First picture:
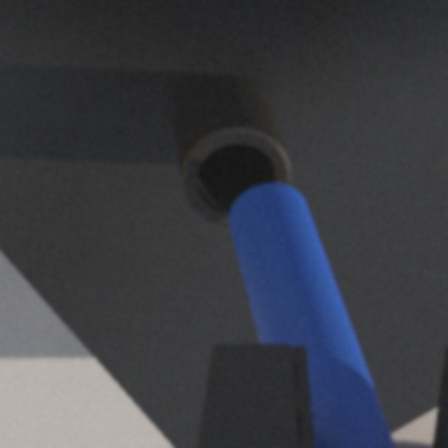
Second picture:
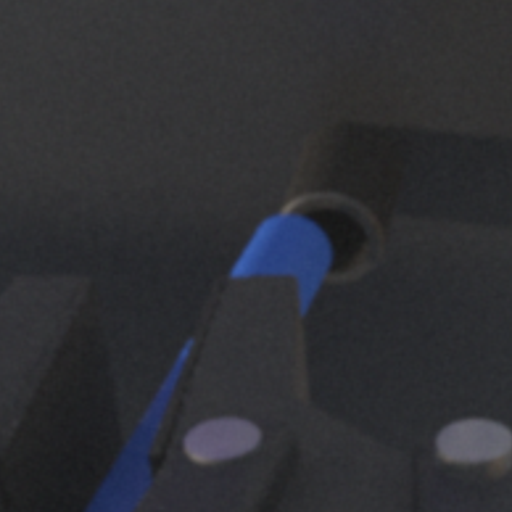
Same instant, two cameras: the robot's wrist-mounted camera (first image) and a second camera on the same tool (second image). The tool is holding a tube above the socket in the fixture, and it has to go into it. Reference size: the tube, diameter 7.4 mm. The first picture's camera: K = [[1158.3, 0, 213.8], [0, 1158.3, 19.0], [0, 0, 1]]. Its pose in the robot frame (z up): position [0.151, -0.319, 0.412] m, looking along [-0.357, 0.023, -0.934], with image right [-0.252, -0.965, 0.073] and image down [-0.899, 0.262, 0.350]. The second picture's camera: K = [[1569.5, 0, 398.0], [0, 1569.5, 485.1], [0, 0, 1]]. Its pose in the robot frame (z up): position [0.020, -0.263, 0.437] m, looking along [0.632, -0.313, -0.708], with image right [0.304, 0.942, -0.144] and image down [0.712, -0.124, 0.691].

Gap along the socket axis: 4 mm
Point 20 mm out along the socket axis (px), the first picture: [259, 300]
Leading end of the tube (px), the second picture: [293, 249]
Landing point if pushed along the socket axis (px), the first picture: [263, 194]

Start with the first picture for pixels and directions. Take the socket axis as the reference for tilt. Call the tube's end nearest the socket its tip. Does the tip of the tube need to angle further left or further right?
Further right

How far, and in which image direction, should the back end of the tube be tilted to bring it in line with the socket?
3° to the left
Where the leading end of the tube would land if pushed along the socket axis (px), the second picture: [301, 225]
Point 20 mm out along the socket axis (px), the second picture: [289, 373]

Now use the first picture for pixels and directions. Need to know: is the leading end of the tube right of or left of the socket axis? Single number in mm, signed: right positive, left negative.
+2
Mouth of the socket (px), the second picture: [329, 241]

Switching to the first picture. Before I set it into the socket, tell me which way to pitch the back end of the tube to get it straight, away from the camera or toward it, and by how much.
Toward the camera by 7°

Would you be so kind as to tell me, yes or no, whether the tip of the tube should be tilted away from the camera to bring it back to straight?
Yes

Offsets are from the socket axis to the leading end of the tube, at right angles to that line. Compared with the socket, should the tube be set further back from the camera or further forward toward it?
Further forward

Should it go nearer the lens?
Yes
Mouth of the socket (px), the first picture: [236, 179]
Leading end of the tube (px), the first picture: [268, 216]
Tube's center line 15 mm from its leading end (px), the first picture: [302, 325]
